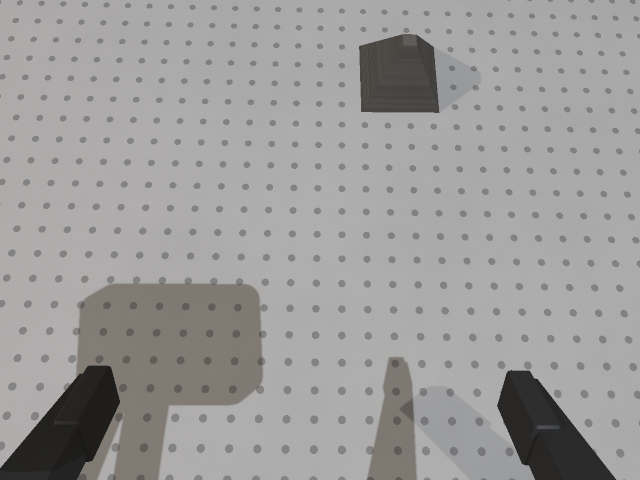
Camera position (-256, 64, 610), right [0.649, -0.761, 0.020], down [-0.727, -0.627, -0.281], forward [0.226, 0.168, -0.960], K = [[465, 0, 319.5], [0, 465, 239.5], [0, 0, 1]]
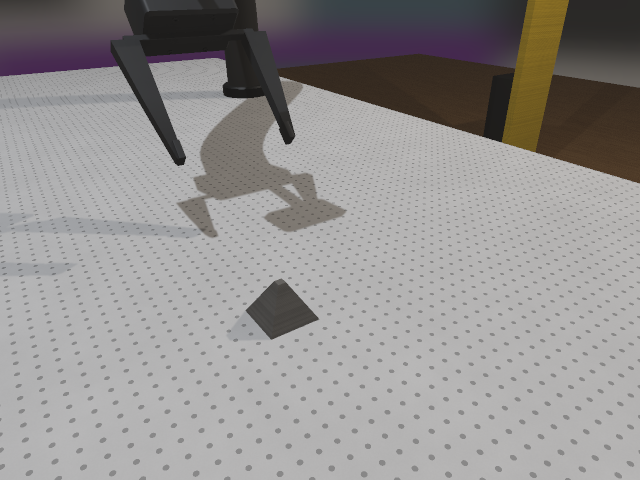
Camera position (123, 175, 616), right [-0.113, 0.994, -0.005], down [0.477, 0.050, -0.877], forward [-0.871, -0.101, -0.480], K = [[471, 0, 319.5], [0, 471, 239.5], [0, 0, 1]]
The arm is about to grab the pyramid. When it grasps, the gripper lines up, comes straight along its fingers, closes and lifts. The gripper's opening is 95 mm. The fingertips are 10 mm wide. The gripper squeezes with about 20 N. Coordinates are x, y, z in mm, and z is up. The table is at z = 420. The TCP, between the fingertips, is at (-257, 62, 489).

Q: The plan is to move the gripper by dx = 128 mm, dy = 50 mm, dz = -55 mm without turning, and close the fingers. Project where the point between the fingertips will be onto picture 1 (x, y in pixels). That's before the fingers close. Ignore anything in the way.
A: (414, 75)

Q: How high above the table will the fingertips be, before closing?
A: 14 mm

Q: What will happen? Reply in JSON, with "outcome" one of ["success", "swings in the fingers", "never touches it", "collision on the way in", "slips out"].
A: {"outcome": "slips out"}
